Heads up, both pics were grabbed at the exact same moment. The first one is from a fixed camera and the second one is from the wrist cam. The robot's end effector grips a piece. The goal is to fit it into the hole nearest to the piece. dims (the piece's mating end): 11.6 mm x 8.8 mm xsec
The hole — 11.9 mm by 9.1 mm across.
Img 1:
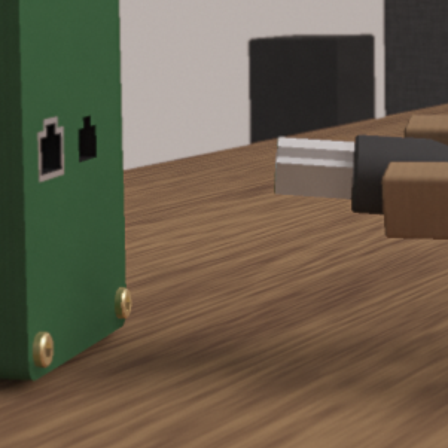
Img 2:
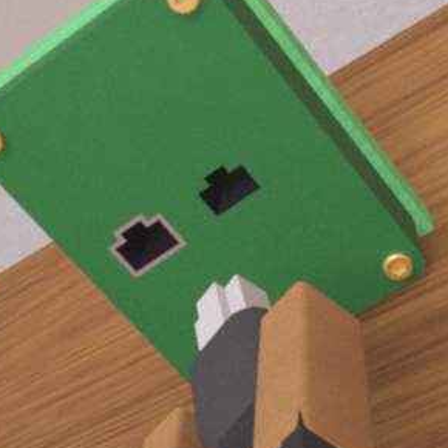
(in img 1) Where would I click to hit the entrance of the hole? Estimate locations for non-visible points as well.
x=87, y=143
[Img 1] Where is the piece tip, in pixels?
x=275, y=167
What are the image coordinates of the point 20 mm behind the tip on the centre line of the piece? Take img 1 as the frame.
x=379, y=174
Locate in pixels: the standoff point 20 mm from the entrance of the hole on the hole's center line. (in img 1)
x=182, y=143
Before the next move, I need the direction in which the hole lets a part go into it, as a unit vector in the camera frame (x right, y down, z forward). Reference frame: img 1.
[-0.93, 0.00, 0.37]
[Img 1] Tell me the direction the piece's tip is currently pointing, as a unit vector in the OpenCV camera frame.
[-0.98, -0.06, 0.19]
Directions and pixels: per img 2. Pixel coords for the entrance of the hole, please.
x=229, y=190
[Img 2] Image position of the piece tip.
x=230, y=307
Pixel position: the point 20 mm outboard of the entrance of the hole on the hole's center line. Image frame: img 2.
x=222, y=236
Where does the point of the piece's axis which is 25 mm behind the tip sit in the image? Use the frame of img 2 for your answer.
x=251, y=392
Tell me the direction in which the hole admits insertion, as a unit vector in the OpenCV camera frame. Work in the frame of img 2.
[-0.03, -0.35, 0.94]
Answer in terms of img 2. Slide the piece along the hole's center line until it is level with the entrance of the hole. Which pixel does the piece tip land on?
x=242, y=206
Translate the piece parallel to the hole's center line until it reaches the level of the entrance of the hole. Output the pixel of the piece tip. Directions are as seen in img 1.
x=88, y=166
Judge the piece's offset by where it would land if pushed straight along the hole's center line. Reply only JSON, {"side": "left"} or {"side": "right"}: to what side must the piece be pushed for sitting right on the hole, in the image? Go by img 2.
{"side": "left"}
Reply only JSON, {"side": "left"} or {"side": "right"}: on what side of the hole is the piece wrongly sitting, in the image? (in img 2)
{"side": "right"}
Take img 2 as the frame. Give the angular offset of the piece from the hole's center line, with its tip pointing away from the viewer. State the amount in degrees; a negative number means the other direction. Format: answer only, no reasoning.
4
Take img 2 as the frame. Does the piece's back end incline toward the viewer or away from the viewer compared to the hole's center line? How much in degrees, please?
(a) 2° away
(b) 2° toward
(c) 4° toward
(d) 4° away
c
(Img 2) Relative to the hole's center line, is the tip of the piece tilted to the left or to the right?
left
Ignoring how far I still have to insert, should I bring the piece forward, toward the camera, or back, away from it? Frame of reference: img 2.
I should bring it forward.
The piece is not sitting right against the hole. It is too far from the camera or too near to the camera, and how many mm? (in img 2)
Too far from the camera, by 3.3 mm.
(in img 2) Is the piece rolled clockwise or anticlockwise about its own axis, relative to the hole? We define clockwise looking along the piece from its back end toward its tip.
anticlockwise
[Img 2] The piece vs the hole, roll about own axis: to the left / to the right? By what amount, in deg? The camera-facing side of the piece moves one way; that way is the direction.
left, 14°
